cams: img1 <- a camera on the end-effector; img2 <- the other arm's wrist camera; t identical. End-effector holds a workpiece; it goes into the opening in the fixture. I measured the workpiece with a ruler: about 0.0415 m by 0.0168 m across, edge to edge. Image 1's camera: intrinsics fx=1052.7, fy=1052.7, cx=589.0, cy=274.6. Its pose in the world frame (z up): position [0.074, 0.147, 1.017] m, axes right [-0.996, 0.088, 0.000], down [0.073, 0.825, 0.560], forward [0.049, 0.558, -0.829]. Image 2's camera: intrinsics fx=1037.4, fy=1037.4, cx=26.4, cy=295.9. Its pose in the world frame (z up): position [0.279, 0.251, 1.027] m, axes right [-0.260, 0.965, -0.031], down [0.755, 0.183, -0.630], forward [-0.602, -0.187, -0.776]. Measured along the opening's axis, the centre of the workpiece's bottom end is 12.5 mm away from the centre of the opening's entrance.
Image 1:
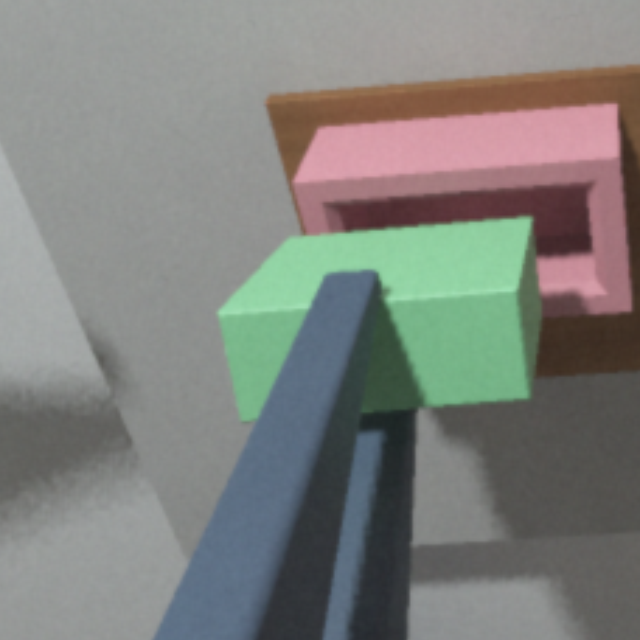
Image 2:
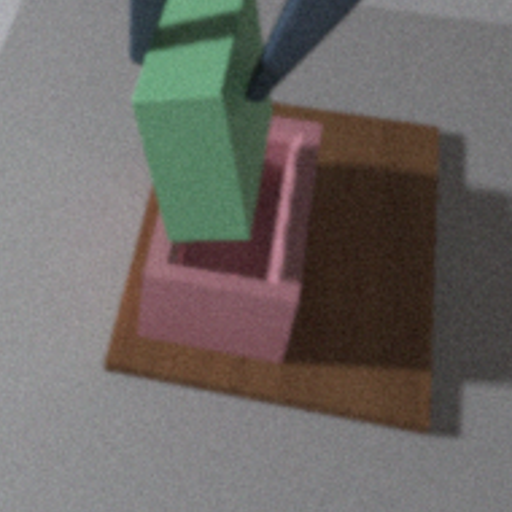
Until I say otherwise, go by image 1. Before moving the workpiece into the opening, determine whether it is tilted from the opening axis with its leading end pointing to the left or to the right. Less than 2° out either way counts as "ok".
right

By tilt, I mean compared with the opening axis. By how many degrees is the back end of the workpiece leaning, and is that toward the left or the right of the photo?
3.8°, toward the left.

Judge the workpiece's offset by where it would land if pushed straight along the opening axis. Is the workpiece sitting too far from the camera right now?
No

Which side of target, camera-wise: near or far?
Near.

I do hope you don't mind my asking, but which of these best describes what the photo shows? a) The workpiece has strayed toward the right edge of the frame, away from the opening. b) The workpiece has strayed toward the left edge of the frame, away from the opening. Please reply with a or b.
b

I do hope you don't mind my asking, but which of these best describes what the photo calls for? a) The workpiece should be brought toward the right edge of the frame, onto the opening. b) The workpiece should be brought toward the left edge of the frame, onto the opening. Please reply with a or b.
a
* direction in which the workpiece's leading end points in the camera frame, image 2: [0.28, 0.67, 0.68]
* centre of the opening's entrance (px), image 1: [469, 249]
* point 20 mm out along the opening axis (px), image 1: [457, 314]
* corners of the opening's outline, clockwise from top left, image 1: [335, 211], [586, 191], [596, 286], [359, 303]
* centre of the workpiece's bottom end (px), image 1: [417, 273]
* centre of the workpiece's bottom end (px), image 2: [223, 174]
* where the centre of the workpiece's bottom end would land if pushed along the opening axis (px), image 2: [216, 214]
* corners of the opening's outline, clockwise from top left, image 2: [208, 124], [293, 136], [271, 275], [176, 258]
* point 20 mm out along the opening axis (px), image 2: [249, 129]

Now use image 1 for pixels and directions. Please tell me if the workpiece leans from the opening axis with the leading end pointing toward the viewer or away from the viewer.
away

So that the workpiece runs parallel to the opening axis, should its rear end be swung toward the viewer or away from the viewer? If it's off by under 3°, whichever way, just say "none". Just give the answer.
away
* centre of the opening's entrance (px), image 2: [237, 194]
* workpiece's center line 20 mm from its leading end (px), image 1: [397, 314]
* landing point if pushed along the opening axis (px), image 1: [426, 235]
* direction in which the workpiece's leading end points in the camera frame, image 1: [0.00, -0.32, 0.95]
